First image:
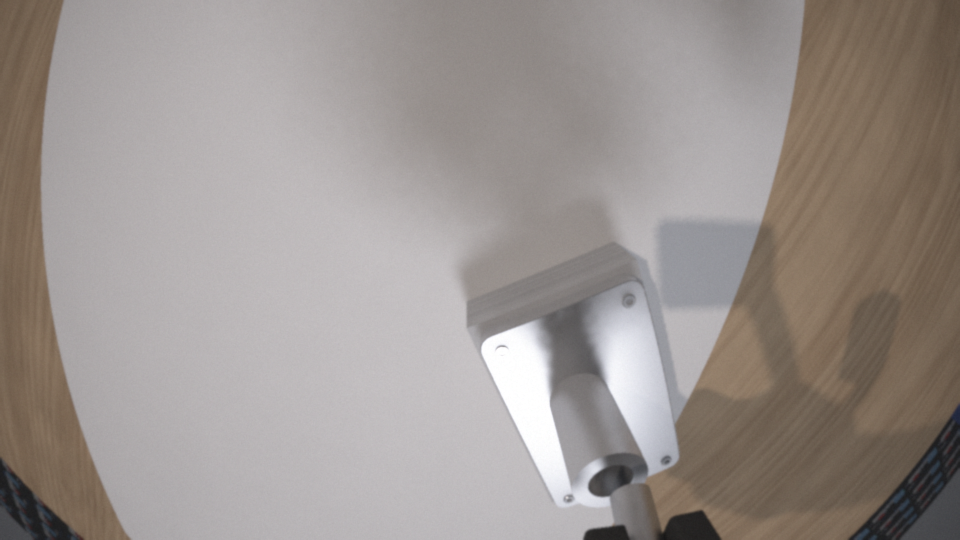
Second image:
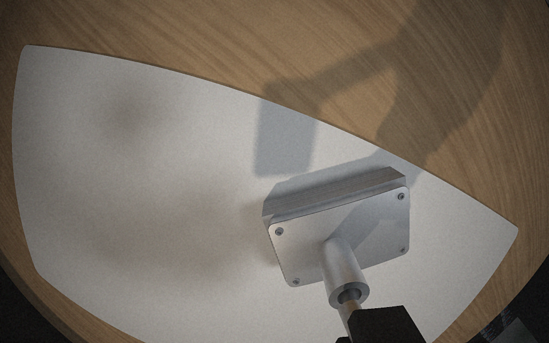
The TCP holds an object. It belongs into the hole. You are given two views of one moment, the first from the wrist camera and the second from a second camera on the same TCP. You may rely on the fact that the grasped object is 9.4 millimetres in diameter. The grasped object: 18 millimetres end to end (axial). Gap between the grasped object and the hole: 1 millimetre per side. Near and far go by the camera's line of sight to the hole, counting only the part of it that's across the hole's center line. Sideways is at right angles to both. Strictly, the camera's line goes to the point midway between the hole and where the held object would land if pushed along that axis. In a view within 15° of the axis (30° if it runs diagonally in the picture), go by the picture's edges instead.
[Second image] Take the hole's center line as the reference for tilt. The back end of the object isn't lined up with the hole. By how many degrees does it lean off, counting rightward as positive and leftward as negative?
+6°

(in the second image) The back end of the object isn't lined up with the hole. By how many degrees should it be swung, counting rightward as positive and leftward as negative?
-6°

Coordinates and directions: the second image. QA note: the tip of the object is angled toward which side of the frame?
Left

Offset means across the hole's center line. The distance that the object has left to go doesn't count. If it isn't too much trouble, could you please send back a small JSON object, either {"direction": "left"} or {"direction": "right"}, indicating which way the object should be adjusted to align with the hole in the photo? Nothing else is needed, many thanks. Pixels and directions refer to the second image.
{"direction": "right"}

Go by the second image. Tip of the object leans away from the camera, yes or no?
No

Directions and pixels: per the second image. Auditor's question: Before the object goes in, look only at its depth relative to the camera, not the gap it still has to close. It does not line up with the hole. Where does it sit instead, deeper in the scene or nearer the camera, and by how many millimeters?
Nearer the camera, 3.1 mm

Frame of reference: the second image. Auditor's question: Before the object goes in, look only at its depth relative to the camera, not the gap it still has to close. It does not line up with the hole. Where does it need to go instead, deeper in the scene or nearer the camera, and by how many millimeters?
Deeper in the scene, 3.1 mm
